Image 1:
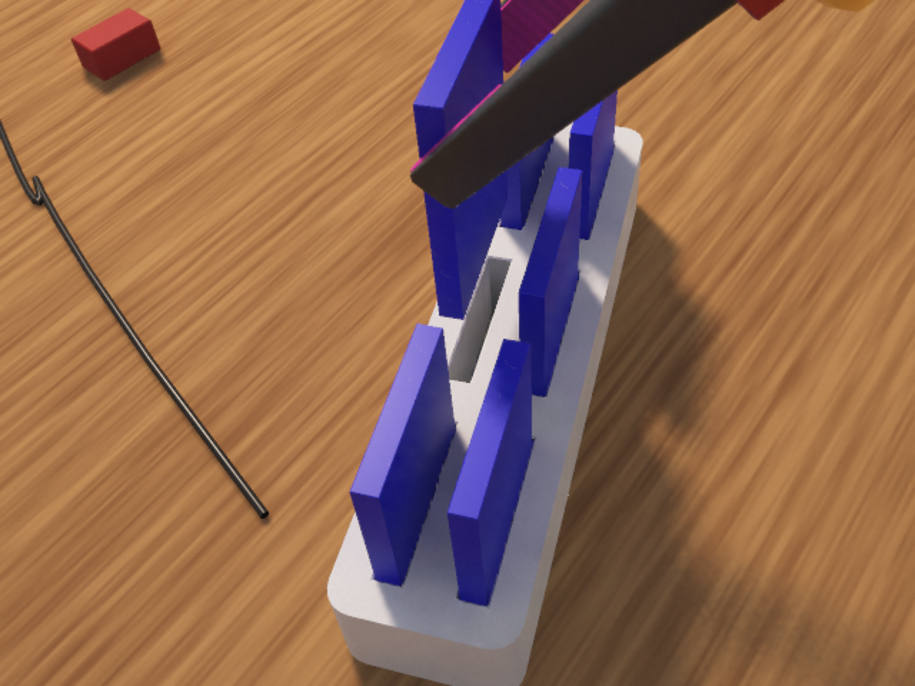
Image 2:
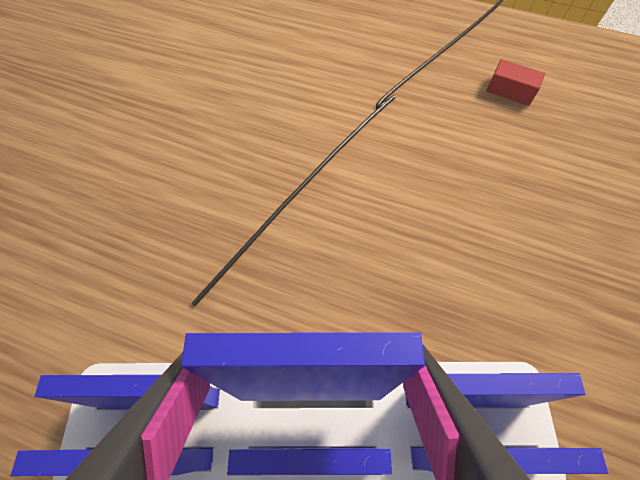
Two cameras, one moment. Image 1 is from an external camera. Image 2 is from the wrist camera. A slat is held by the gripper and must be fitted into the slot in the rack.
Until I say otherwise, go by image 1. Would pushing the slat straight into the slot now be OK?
Yes. It's lined up and straight, so push it straight in.
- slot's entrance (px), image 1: (479, 316)
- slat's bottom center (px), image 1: (475, 254)
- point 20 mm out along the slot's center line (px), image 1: (476, 269)
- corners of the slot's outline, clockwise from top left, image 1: (488, 256), (511, 260), (470, 382), (444, 377)
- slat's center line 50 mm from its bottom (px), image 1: (464, 105)
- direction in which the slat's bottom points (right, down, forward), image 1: [0.06, 0.64, 0.77]
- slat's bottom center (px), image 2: (310, 390)
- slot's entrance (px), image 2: (312, 398)
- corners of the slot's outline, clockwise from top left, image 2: (253, 388), (371, 388), (372, 407), (251, 408)
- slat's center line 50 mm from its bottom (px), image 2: (305, 364)
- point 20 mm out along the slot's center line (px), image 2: (311, 392)
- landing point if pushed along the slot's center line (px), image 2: (311, 398)
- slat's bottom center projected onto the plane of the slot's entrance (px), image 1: (480, 316)
